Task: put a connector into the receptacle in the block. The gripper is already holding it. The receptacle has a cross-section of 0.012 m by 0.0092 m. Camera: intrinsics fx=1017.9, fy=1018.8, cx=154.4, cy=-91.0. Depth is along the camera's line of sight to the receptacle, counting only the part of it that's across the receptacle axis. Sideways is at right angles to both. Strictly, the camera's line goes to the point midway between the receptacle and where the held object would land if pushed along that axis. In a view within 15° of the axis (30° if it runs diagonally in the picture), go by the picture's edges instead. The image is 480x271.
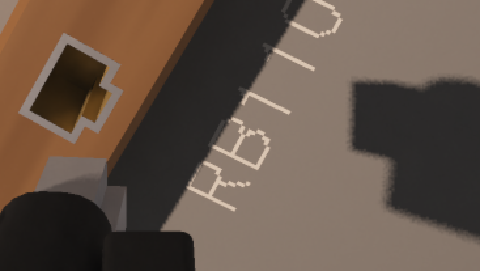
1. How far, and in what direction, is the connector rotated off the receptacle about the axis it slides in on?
29 degrees counterclockwise
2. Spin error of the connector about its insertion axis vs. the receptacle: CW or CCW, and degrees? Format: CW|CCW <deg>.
CCW 29
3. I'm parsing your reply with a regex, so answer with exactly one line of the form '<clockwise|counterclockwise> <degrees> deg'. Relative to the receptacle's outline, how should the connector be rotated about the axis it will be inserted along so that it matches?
clockwise 29 deg
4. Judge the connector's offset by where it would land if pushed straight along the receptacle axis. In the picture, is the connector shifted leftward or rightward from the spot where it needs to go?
It's shifted rightward.
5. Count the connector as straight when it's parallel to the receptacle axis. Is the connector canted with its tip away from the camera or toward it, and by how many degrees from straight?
Tip away from the camera, 2°
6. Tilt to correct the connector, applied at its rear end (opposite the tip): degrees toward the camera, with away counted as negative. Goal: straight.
-2°
